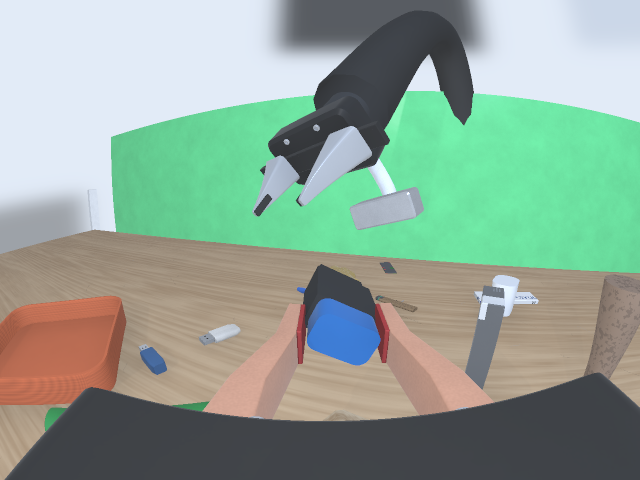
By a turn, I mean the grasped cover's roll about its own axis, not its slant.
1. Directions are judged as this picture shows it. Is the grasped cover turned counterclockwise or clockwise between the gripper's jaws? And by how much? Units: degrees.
26° clockwise
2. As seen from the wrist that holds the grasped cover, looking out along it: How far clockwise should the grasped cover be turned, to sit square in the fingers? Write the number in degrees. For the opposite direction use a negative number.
-26
